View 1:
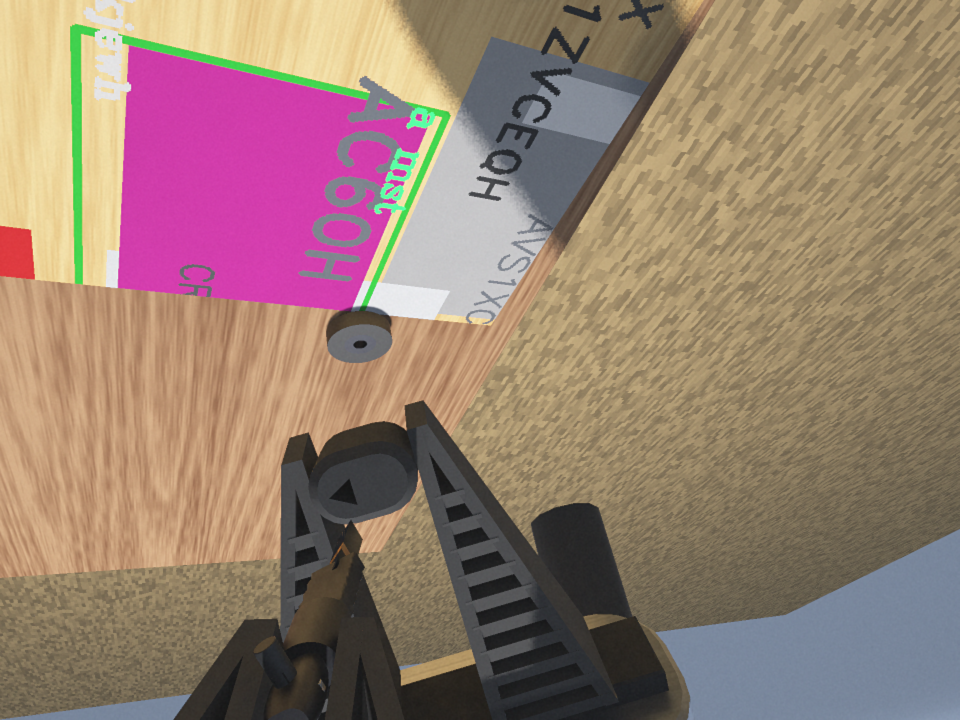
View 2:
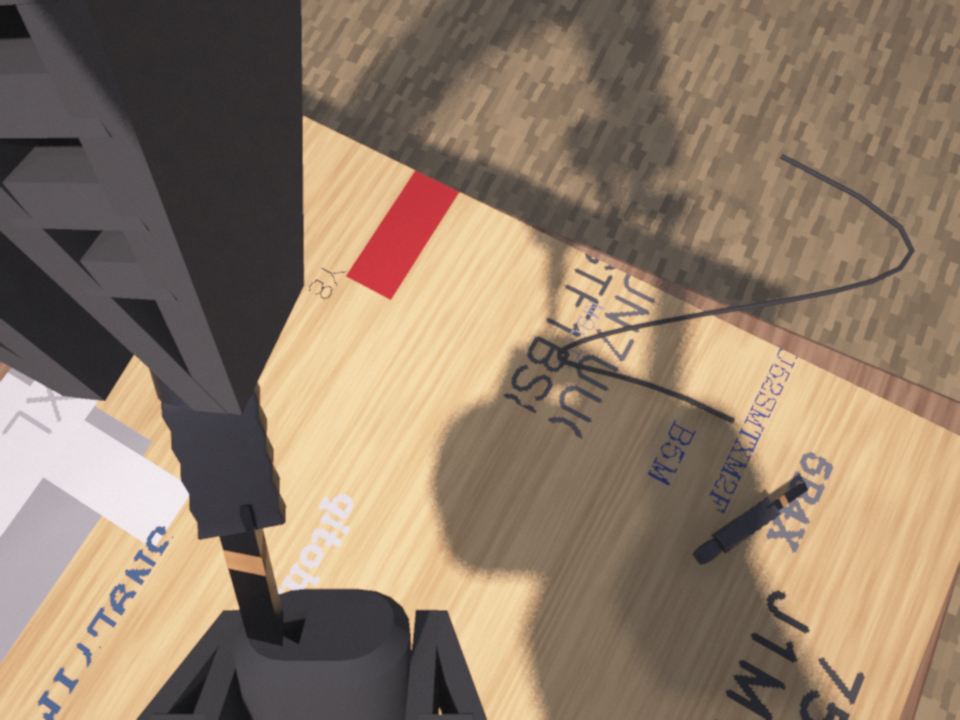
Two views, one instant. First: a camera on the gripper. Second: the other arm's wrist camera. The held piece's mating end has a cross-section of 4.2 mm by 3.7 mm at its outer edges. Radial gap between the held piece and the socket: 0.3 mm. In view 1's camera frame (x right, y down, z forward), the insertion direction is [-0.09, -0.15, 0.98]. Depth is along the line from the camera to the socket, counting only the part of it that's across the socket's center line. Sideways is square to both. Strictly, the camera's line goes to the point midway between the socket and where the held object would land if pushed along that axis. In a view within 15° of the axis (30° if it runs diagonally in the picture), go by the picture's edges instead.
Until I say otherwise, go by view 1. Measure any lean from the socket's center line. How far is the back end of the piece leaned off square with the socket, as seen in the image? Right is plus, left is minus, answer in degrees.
-3°
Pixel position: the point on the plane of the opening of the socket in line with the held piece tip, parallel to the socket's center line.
[353, 521]
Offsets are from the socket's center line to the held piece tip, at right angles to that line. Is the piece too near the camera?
No
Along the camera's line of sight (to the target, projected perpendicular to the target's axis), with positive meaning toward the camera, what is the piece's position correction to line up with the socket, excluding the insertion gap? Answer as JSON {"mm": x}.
{"mm": 4.8}
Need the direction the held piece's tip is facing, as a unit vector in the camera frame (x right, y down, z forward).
[-0.04, -0.17, 0.98]
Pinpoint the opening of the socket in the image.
[345, 494]
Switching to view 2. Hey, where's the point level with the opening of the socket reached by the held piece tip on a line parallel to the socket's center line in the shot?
[277, 665]
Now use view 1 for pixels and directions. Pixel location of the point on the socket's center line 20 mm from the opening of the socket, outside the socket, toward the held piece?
[333, 538]
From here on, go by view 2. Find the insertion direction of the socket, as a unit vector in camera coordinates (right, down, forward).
[0.00, 0.89, 0.45]
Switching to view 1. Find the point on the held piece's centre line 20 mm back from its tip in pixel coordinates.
[332, 587]
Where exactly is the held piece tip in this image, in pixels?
[350, 531]
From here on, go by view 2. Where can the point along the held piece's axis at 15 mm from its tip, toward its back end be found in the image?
[242, 518]
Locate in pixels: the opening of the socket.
[290, 626]
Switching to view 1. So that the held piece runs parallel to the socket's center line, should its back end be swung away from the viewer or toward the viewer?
Toward
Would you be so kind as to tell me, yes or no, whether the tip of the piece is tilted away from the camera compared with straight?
No
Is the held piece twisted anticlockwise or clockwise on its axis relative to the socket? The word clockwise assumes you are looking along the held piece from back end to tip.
Anticlockwise
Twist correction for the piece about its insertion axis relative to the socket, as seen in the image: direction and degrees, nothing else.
clockwise 13°
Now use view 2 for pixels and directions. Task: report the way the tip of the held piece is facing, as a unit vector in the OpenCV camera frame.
[0.05, 0.89, 0.45]
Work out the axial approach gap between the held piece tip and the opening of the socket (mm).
4.7
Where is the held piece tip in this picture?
[271, 633]
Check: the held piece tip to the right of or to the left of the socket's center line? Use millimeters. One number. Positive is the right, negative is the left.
-2.0
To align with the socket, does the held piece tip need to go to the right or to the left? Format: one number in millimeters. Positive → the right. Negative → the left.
2.0
